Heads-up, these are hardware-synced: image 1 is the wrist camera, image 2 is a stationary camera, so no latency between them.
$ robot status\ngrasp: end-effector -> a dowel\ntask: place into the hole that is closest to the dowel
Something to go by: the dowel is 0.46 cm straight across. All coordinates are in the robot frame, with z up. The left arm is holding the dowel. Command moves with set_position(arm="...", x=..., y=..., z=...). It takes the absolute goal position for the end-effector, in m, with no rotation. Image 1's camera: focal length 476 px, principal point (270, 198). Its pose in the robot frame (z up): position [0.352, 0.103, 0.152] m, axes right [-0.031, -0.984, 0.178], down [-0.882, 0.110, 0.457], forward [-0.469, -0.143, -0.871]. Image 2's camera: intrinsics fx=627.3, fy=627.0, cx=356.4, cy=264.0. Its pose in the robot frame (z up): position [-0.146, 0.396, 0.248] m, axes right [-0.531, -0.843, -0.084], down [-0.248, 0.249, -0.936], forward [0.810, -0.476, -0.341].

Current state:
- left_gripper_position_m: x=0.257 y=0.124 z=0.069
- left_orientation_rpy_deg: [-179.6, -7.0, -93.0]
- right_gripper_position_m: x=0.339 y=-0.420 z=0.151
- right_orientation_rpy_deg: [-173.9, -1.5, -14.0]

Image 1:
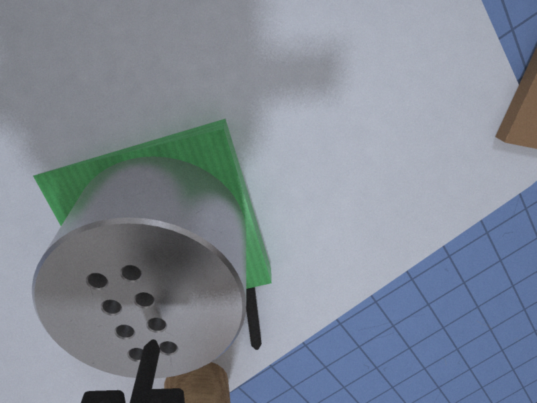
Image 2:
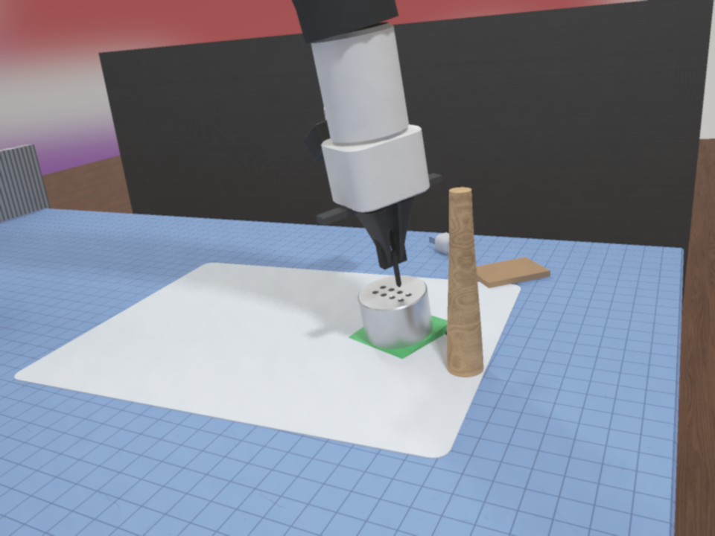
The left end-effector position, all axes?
x=0.257 y=0.124 z=0.069
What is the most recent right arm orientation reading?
[-173.9, -1.5, -14.0]
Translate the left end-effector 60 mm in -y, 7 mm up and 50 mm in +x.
set_position(arm="left", x=0.307, y=0.064, z=0.076)
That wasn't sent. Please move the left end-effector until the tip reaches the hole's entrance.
set_position(arm="left", x=0.258, y=0.123, z=0.064)
